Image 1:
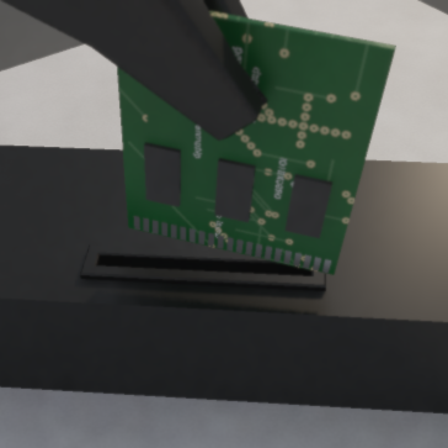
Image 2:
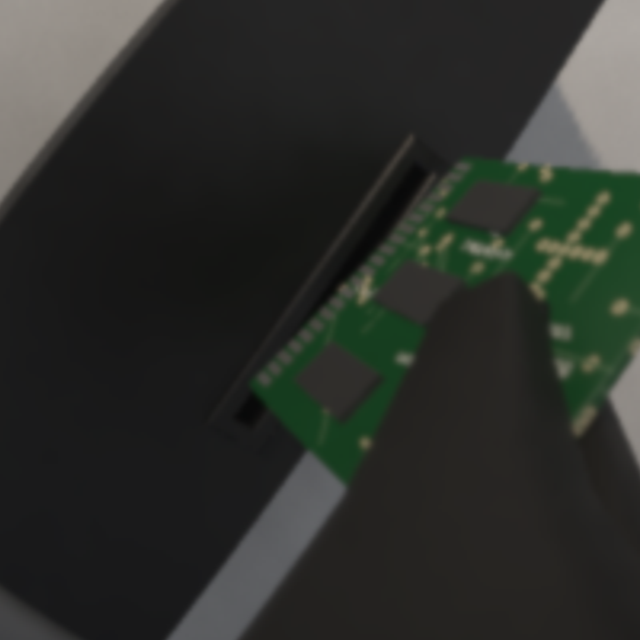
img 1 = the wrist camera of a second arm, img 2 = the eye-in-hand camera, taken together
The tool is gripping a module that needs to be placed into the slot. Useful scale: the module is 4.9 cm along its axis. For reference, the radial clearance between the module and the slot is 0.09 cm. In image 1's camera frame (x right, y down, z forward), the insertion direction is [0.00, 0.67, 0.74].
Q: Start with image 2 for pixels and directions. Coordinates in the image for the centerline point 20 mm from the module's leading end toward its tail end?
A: (439, 305)
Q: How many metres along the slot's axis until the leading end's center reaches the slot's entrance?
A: 0.0042 m
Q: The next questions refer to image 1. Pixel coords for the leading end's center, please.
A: (230, 249)
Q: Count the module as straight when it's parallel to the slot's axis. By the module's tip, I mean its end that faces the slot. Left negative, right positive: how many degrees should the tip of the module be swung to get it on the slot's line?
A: 4°
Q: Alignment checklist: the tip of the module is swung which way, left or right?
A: left
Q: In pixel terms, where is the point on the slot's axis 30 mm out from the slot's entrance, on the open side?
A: (199, 144)
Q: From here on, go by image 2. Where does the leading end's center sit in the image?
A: (364, 271)
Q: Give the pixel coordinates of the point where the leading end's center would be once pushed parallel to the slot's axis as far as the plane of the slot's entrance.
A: (352, 264)
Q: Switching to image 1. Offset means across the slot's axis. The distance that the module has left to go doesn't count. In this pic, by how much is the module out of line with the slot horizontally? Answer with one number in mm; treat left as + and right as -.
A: -5.5 mm
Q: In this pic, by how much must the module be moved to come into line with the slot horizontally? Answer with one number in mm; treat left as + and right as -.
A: +5.5 mm
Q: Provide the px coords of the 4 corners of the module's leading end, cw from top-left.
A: (132, 223), (333, 270), (332, 275), (129, 228)
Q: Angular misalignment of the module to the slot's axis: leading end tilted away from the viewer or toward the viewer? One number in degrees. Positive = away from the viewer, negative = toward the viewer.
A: 1
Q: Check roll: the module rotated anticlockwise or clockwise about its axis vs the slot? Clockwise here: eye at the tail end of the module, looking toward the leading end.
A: clockwise
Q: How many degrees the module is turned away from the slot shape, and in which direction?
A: 11° clockwise
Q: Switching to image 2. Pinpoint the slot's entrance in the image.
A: (334, 298)
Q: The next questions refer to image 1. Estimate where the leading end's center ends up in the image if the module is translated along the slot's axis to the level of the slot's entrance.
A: (230, 263)
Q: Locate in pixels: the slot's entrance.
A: (203, 264)
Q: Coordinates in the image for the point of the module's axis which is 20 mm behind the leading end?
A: (237, 172)
